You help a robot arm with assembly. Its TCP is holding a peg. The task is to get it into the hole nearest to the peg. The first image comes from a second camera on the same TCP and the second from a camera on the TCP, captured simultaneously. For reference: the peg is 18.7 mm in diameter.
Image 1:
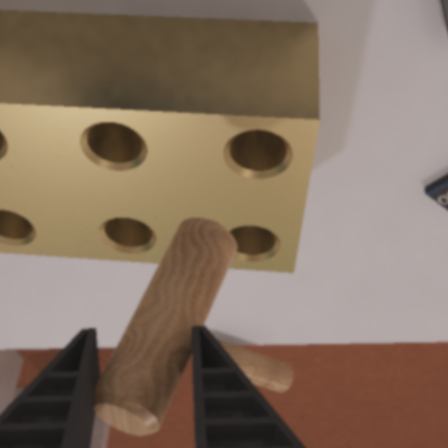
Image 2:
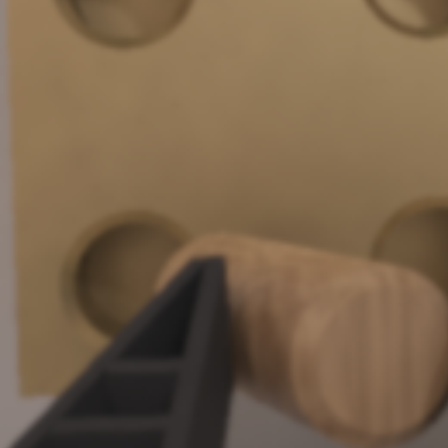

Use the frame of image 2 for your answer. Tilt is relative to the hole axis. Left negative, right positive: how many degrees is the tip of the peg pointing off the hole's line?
-15°
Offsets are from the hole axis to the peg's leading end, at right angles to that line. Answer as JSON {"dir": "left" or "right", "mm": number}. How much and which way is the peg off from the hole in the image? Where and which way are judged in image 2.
{"dir": "right", "mm": 12.9}
